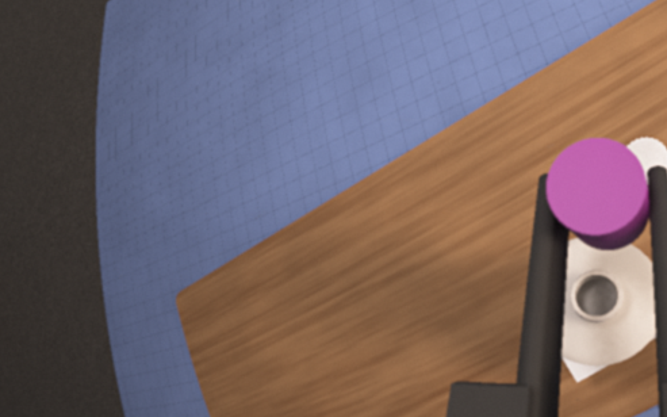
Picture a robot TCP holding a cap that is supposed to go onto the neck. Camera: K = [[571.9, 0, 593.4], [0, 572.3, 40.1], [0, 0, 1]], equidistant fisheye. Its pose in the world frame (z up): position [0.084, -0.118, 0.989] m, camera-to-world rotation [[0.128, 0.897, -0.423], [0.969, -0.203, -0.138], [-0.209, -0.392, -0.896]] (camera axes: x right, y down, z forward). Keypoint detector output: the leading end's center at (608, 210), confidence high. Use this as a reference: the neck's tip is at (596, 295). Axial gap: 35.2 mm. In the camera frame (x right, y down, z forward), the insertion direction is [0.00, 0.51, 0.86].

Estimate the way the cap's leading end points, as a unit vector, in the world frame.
[0.07, -0.10, -0.99]

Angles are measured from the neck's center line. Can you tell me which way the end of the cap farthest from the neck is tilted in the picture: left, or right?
Left

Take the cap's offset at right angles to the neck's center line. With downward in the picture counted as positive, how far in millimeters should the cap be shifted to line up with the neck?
+20 mm

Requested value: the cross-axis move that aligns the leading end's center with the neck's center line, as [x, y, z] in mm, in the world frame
[19.2, -5.1, 3.0]

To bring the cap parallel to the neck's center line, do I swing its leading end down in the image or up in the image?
Down

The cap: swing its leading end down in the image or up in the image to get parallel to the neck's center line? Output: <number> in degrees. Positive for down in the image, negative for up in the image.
2

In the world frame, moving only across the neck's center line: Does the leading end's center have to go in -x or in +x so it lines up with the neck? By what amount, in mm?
+x, 19 mm

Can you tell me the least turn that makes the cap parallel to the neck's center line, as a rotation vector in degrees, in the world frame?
[-7, -2, 0]
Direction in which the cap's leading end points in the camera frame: [0.12, 0.47, 0.87]
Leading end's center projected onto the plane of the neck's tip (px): (606, 235)
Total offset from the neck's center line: 20 mm
